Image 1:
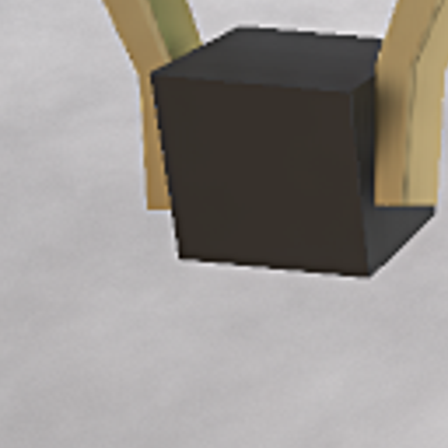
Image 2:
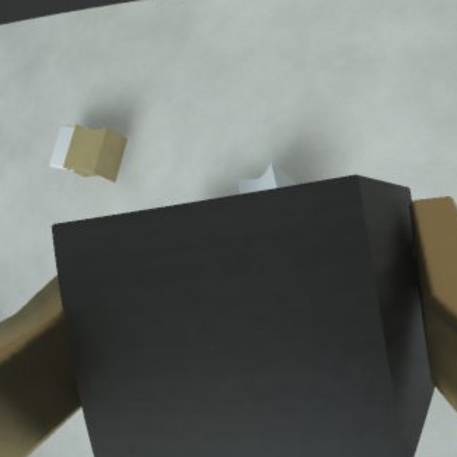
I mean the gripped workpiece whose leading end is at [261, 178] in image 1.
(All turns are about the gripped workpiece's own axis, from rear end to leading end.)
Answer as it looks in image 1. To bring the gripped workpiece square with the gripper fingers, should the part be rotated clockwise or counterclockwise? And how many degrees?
8.5 degrees counterclockwise

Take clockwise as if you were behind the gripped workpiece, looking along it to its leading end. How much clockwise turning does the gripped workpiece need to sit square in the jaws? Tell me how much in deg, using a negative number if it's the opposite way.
8.5

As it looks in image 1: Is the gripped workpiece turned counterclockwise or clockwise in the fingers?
clockwise
